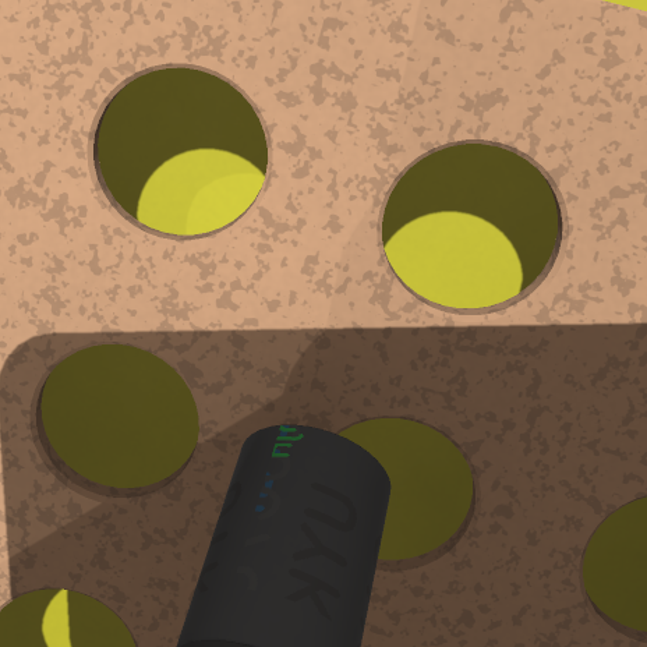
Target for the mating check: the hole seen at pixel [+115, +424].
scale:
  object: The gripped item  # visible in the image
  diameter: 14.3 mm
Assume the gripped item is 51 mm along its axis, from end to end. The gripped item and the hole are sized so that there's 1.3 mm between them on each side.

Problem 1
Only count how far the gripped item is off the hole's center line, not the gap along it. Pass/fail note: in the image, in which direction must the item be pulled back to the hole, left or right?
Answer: Left

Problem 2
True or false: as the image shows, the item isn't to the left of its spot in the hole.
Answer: True

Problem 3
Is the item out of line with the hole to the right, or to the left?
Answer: right

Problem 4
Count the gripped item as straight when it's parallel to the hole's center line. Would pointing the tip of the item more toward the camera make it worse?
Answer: Yes

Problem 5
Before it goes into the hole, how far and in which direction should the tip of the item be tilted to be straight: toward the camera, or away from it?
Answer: 31° away from the camera

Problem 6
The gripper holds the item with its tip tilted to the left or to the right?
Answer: The tip is tilted to the right.
